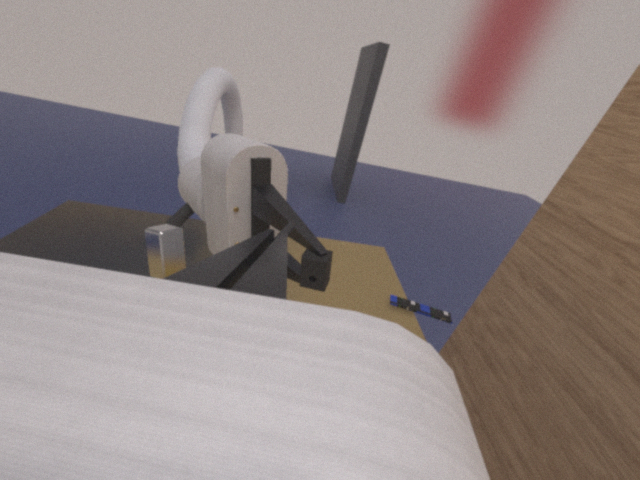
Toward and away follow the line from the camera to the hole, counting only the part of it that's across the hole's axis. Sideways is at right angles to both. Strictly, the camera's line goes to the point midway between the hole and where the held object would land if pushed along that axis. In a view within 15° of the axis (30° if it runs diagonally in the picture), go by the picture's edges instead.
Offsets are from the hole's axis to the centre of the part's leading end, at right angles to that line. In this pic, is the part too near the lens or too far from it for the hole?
Too near

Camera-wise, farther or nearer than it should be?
Nearer

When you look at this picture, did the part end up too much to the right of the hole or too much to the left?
left

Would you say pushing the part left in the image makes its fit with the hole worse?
Yes
